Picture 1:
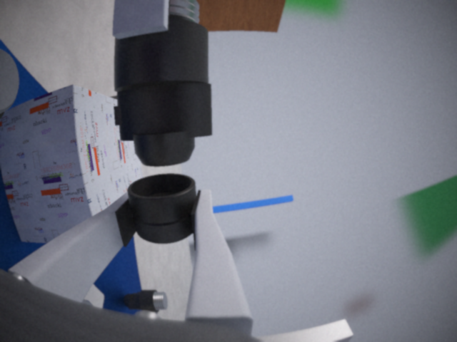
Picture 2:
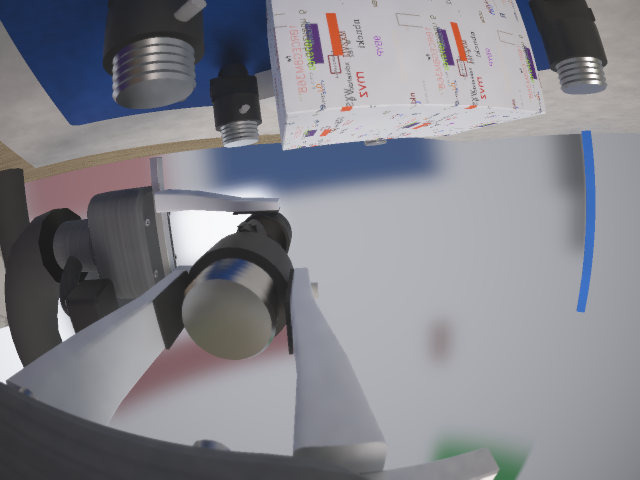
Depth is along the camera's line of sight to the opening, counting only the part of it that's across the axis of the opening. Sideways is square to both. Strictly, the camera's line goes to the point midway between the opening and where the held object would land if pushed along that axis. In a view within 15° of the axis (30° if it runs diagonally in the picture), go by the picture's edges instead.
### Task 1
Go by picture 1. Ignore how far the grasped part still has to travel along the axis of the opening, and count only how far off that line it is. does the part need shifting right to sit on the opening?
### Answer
no
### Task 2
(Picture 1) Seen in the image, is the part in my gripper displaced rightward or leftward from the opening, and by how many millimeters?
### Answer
Rightward, 3.5 mm
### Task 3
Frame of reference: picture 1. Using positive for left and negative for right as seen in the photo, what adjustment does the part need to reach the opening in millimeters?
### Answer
+3.5 mm
